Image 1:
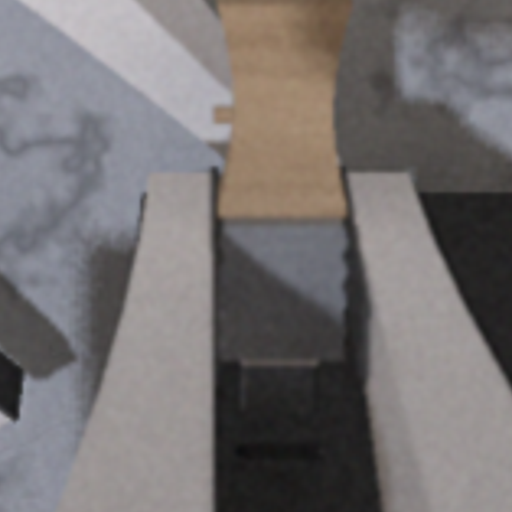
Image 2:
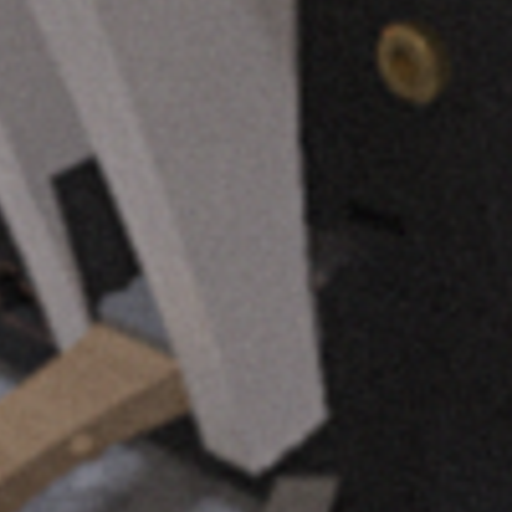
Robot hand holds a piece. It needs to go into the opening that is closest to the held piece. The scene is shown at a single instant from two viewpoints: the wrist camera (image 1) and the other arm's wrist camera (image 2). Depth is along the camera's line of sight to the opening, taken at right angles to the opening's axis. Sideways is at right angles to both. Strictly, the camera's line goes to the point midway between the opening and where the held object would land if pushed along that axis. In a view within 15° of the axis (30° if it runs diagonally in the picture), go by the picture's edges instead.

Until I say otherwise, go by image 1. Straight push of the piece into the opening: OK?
Yes. It's lined up and straight, so push it straight in.
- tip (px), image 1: (278, 409)
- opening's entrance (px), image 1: (278, 451)
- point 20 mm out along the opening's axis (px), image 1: (280, 258)
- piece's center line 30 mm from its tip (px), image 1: (282, 112)
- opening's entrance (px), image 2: (373, 218)
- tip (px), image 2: (338, 240)
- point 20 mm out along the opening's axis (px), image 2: (200, 328)
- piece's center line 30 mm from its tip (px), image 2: (44, 427)
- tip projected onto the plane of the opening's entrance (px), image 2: (373, 218)
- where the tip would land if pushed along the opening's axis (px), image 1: (278, 451)
